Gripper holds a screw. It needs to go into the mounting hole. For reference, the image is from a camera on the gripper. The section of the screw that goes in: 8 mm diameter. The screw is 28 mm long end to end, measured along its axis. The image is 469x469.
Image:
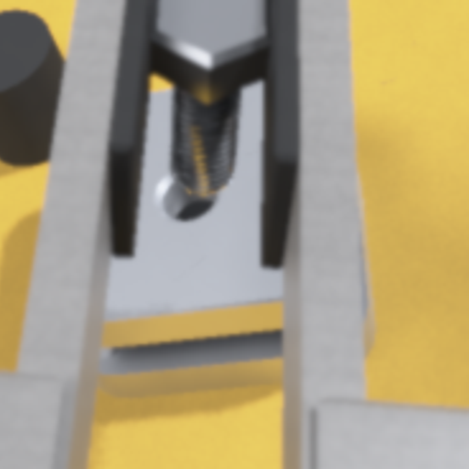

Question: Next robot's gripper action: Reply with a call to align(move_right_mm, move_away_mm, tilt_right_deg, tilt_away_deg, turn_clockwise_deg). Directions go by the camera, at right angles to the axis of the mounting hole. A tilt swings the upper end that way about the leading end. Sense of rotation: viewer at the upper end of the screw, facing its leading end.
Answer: align(-3.1, 19.2, -15, 7, 0)

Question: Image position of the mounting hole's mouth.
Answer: [187, 194]

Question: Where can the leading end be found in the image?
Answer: [202, 169]

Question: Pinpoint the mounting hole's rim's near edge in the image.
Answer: [196, 214]

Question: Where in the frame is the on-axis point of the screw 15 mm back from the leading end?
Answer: [207, 89]

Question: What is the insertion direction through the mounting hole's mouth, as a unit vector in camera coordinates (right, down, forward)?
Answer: [0.29, 0.67, 0.69]

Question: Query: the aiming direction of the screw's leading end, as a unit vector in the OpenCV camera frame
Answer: [0.02, 0.67, 0.74]

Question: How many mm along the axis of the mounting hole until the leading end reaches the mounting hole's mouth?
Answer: 27.1 mm

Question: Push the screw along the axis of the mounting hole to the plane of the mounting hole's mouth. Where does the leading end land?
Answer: [251, 288]

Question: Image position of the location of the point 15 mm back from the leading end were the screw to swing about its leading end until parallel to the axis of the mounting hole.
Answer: [169, 89]

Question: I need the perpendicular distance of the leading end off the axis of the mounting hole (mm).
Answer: 19.5
